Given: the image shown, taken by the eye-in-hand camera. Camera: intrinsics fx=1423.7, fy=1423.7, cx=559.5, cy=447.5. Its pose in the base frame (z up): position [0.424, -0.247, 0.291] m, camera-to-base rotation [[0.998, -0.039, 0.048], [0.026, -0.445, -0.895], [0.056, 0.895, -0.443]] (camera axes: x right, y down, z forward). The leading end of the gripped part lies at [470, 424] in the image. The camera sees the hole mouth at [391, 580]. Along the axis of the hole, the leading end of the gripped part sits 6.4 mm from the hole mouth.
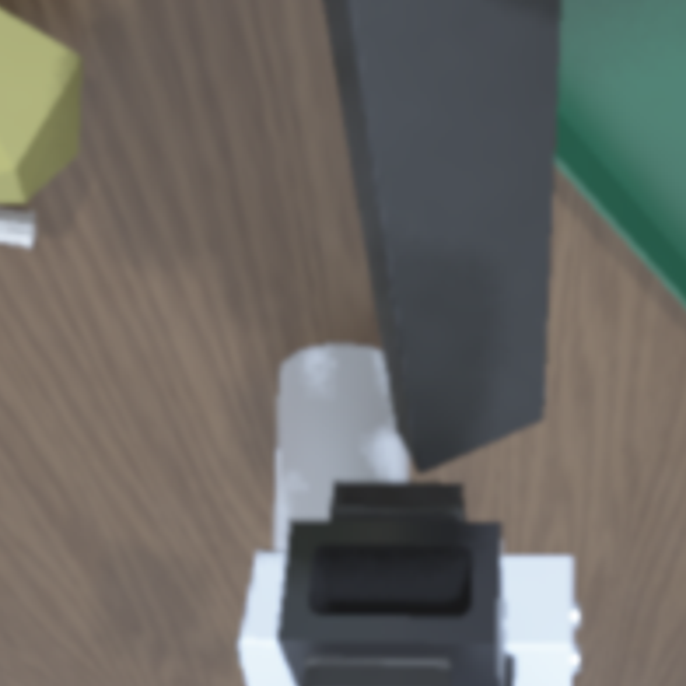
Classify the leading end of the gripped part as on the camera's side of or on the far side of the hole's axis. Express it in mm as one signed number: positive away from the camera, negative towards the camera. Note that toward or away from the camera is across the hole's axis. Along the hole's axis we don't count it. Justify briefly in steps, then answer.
Tip at [470, 424], hole at [391, 580]
Gap along the axis ≈ 6.4 mm
Pushed straight in, it lands at [472, 451]
Its miss has a component of 117.8 px away from the camera
Scale that way ≈ 7.76 px/mm
Offset = 117.8 / 7.76 = 15.2 mm
=> 15.2
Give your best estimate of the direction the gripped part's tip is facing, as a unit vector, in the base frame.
[0.00, -1.00, -0.01]
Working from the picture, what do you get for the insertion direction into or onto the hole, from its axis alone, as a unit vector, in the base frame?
[0.00, -1.00, 0.04]
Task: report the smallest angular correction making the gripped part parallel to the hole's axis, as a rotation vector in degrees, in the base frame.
[-3, 0, 0]
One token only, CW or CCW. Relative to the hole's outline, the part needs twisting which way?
CW
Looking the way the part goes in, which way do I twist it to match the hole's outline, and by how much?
Clockwise, 28°
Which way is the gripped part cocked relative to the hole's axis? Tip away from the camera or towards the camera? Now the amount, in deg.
3 deg away
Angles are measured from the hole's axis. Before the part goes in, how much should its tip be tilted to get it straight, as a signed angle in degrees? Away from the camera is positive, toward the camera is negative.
-3°
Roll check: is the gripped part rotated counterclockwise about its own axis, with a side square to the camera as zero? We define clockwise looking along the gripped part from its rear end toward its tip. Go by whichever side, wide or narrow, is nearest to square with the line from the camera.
Yes
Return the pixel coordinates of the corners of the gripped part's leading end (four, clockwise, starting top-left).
[394, 429], [520, 374], [546, 419], [418, 476]
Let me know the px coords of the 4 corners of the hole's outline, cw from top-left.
[313, 543], [474, 546], [471, 617], [306, 615]
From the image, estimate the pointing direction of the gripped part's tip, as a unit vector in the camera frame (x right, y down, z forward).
[-0.03, 0.43, 0.90]
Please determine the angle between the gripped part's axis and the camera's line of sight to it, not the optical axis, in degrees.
27
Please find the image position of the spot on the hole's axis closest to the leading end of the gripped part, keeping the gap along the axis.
[386, 556]
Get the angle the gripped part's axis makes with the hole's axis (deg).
3
